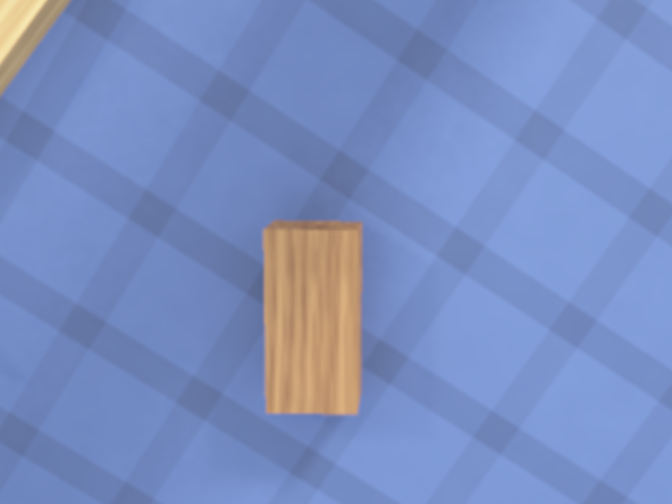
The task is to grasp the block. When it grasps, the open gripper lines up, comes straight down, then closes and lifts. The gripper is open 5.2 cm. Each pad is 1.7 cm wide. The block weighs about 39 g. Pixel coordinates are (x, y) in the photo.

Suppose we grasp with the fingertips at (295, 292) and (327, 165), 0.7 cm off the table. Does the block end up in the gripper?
No
